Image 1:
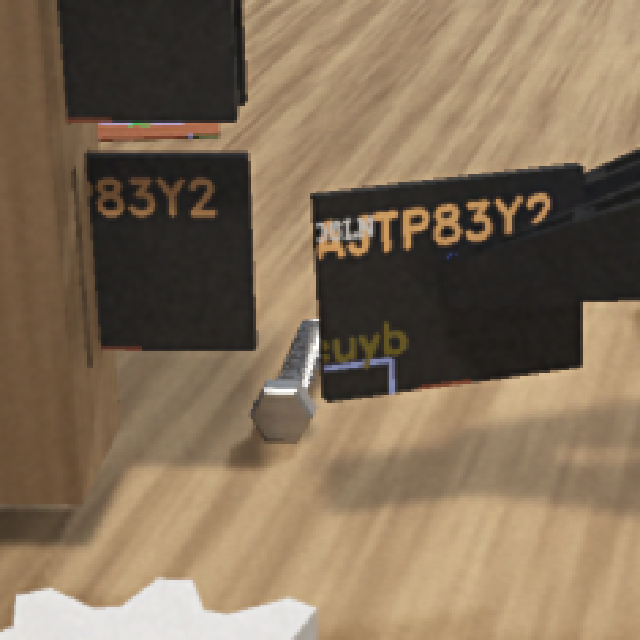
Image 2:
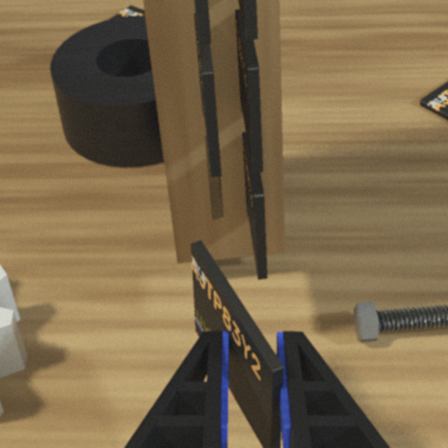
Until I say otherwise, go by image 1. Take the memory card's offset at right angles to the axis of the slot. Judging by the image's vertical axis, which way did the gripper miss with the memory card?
Down

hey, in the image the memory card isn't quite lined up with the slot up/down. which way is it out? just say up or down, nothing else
down

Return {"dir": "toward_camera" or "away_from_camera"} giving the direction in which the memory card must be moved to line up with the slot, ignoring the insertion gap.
{"dir": "away_from_camera"}

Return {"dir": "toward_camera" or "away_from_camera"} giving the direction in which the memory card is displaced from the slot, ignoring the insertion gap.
{"dir": "toward_camera"}

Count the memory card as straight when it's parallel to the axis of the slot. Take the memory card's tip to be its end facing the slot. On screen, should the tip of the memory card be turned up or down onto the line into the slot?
up

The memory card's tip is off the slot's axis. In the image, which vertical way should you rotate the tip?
Up

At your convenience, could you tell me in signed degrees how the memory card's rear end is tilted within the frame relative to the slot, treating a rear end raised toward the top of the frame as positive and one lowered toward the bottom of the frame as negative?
+7.1°

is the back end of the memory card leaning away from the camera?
yes

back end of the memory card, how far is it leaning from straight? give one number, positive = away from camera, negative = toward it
+19.5°
